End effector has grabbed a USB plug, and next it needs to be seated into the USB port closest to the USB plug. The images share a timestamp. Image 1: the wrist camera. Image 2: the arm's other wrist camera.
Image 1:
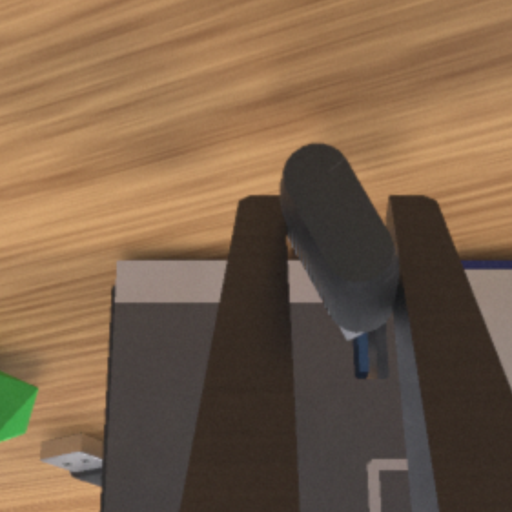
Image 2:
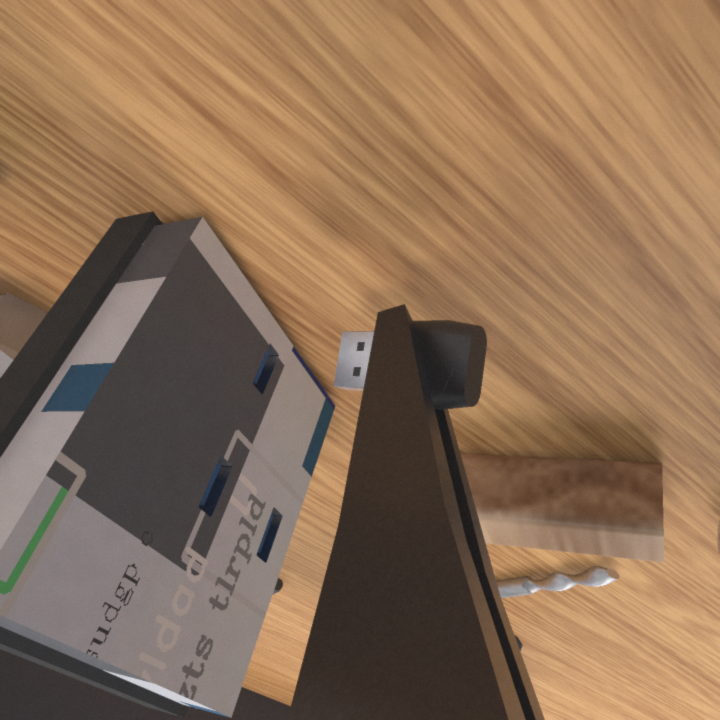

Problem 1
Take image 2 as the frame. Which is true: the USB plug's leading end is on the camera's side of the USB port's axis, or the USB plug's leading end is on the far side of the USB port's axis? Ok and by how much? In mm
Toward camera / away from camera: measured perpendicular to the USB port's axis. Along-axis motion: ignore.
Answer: Camera's side, 7.4 mm

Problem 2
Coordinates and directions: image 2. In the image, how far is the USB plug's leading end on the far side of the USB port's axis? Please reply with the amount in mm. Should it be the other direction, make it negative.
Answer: -7.4
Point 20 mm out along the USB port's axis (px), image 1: (385, 279)

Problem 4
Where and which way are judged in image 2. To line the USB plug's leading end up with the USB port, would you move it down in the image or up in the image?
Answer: Down

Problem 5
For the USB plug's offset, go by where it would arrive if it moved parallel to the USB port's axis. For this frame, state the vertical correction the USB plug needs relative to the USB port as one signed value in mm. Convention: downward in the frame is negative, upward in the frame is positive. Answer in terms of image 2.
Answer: -1.1 mm
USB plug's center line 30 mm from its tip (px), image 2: (471, 365)
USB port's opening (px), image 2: (266, 368)

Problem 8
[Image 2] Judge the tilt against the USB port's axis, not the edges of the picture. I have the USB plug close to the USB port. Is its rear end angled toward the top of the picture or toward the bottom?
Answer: Bottom

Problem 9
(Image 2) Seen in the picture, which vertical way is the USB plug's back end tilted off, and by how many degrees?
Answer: Down, 4°
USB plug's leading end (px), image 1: (340, 290)

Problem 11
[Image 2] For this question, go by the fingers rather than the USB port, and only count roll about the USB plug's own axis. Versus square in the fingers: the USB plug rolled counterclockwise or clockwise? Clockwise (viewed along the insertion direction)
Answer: Counterclockwise
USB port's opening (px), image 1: (369, 337)
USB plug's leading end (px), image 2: (343, 360)
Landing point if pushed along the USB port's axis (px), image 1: (326, 363)

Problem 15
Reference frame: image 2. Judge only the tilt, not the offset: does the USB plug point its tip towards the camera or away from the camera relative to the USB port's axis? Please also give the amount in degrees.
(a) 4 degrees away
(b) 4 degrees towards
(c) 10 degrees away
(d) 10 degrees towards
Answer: c

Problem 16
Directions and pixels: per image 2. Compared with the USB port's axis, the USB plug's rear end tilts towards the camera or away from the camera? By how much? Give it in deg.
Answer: Towards, 10 degrees
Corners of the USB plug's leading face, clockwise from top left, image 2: (341, 330), (354, 335), (345, 389), (332, 386)
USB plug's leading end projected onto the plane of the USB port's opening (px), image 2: (247, 365)

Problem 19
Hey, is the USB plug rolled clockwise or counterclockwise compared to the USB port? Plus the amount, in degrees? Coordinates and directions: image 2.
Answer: Counterclockwise, 26 degrees

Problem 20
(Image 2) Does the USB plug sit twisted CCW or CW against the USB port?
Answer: It sits twisted 26° CCW.
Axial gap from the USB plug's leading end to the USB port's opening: 25.4 mm
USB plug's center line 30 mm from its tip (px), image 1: (337, 214)
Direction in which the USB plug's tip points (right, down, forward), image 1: [0.09, 0.28, 0.96]
